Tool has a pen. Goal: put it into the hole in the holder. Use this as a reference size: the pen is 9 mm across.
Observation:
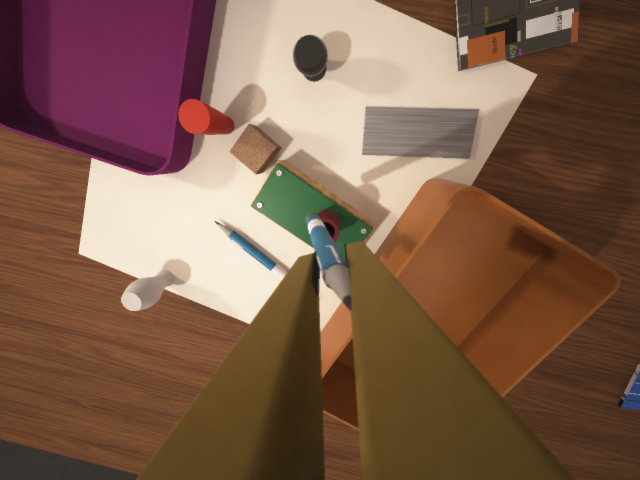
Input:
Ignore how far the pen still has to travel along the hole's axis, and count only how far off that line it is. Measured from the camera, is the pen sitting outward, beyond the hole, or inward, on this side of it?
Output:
Inward

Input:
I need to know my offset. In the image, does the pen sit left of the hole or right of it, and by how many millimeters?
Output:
Left of it, 10.9 mm

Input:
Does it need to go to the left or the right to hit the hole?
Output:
right

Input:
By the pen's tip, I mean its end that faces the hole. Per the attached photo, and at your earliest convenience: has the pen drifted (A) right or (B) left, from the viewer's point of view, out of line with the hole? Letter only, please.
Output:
B

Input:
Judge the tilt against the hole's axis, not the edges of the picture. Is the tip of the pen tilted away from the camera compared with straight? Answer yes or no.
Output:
yes

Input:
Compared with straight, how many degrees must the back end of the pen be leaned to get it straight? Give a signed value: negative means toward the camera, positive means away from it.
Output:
+6.7°

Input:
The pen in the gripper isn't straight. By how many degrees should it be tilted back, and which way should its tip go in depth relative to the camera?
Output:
6.7°, tip toward the camera

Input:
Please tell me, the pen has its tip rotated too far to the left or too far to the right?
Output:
Too far to the left.

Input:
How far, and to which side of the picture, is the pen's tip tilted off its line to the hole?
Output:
9.9° to the left

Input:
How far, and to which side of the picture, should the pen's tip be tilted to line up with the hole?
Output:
9.9° to the right
